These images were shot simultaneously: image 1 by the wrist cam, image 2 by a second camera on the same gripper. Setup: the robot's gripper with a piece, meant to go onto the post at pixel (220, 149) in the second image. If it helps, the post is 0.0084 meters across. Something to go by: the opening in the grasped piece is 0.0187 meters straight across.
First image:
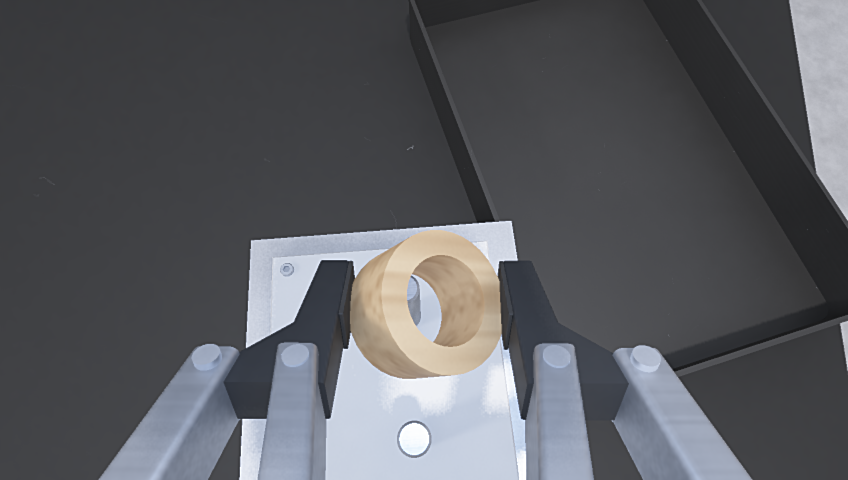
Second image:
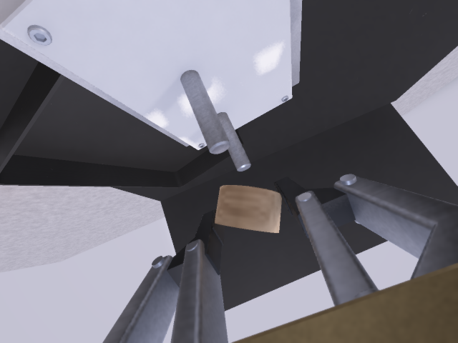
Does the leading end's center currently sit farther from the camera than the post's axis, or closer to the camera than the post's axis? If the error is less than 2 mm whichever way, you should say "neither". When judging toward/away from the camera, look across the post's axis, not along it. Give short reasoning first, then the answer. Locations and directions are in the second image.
Leading end at [250, 191], post at [220, 149]
Gap along the axis ≈ 14.4 mm
Pushed straight on, it lands at [238, 165]
Its miss has a component of 21.7 px farther from the camera
Scale that way ≈ 0.8 px/mm
Offset = 21.7 / 0.8 = 27.1 mm
=> farther

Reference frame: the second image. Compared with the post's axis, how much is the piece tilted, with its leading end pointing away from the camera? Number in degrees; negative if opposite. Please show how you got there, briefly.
If it were straight, the piece would be seen about 81° from end-on
It's seen about 82° from end-on
Its back end leans 82 - 81 = 1° farther from the camera, so its leading end points closer to the camera
=> -1

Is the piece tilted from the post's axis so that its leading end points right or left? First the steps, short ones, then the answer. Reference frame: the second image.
Leading end at [250, 191]
10 mm back along its center line: [247, 212]
If it were straight, that would be at [259, 210]
The difference has a component of 11.0 px left
At about 2.14 px/mm, that's 11.0 / 2.14 = 5.1 mm
Its back end leans asin(5.1 / 10) = 31° that way, so its leading end points right
=> right
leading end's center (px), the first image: [407, 312]
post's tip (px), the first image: [414, 439]
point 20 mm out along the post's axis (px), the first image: [412, 441]
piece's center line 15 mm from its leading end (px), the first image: [442, 301]
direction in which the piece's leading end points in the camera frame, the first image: [-0.51, 0.27, 0.82]
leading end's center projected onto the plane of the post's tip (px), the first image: [409, 324]

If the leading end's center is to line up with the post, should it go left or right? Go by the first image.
right

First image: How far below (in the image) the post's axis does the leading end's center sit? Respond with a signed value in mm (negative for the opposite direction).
-27.3

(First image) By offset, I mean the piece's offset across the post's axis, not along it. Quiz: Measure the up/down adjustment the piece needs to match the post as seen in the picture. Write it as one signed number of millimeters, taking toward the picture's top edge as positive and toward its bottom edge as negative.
-27.3 mm
